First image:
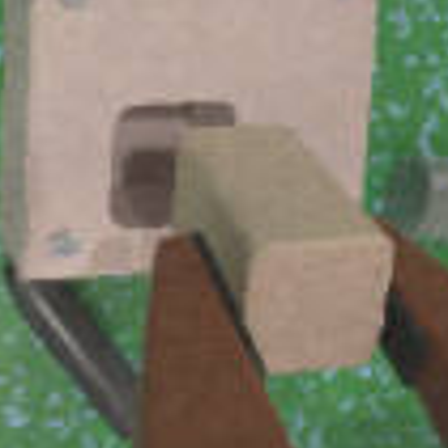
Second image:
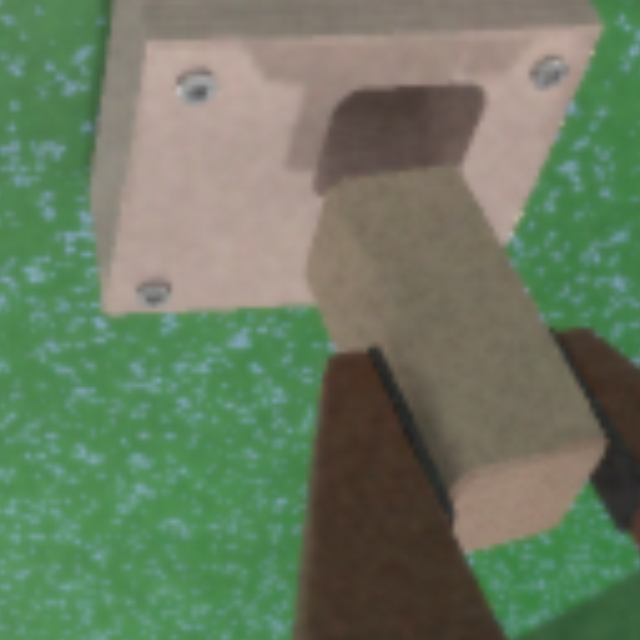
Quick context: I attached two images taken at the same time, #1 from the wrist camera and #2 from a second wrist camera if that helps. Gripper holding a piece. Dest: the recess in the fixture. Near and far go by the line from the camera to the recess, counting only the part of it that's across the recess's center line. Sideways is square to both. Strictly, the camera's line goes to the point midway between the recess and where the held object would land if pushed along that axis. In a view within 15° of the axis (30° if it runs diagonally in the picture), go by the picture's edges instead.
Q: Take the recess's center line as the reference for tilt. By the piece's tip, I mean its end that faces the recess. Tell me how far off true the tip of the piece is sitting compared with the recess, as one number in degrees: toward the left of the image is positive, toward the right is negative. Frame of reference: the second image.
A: 7°

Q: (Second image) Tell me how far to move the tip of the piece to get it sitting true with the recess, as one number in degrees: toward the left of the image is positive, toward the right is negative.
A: -7°

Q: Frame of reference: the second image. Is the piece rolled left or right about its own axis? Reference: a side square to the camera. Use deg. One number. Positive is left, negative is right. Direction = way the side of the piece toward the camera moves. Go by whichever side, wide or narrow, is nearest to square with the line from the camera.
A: -30
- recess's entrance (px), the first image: (174, 165)
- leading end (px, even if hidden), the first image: (231, 179)
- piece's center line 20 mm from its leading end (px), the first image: (274, 243)
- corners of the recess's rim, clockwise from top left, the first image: (113, 106), (239, 99), (230, 221), (107, 231)
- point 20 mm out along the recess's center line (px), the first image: (224, 211)
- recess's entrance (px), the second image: (398, 143)
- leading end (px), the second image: (380, 220)
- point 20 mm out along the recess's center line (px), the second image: (446, 287)
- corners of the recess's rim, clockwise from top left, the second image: (339, 89), (494, 82), (451, 191), (306, 200)
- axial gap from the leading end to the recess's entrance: 10 mm
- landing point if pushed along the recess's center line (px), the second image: (358, 150)
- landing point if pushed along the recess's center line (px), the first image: (206, 158)

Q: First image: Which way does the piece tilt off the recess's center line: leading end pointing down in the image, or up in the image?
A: up

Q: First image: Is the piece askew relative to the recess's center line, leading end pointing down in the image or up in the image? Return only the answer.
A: up
